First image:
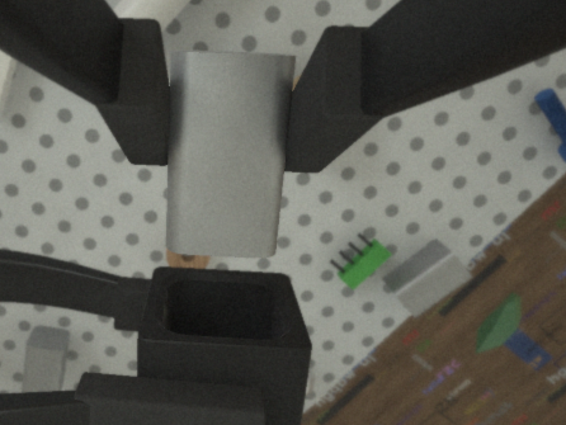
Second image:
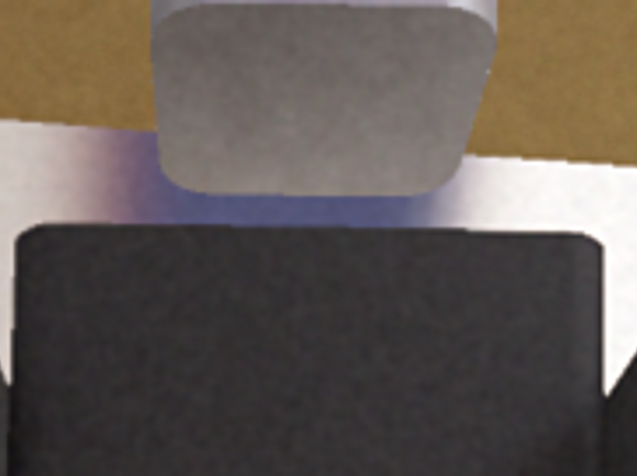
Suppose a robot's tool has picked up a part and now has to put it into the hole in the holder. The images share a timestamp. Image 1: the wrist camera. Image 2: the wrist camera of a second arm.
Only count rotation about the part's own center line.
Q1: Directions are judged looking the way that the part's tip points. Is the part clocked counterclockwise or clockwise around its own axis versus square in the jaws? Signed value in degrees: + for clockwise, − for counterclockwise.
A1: 0.0
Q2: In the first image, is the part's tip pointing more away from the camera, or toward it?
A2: away
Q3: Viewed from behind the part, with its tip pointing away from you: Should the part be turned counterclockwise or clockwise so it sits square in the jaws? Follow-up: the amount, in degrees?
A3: 0.0°
